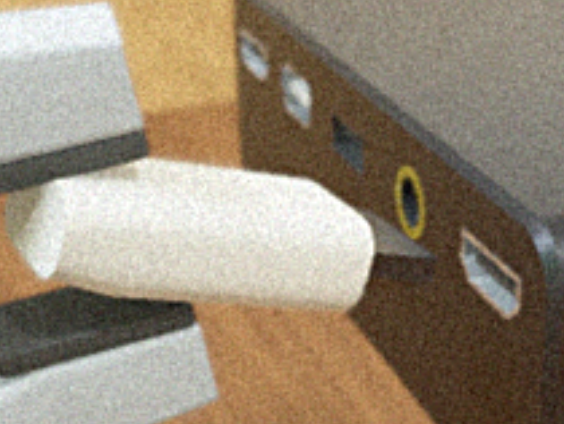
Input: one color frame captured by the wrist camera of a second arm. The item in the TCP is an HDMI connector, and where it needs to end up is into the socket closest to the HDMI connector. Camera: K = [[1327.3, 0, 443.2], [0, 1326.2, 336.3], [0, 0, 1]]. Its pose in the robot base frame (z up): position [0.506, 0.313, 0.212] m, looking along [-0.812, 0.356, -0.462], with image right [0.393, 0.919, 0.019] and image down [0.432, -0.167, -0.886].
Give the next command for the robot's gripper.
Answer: Swing the HDMI connector's tail end 12° down in the image and 18° away from the camera, pivoting on its tip. Shift the HDMI connector 4.1 mm down in the image and 2.7 mm away from the camera. Then slide it straight in.
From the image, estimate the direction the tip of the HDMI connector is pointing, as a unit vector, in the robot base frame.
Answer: [-0.18, 0.93, -0.32]
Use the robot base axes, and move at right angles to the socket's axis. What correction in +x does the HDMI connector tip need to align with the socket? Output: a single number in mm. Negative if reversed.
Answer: -0.6
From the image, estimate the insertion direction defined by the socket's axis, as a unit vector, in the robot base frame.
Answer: [0.00, 1.00, 0.00]
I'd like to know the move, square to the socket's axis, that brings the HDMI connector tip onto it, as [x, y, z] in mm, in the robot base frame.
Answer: [-0.6, 0.0, -4.9]
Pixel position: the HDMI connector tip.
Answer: (397, 253)
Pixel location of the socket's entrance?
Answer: (489, 276)
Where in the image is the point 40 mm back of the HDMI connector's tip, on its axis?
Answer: (35, 214)
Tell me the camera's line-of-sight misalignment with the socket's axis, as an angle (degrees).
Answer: 67°
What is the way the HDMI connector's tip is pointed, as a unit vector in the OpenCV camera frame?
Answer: [0.78, 0.05, 0.63]
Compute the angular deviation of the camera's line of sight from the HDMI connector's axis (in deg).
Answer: 53°
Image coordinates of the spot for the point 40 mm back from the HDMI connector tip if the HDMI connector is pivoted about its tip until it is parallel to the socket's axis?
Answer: (10, 313)
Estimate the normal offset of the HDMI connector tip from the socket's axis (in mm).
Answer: 4.9 mm
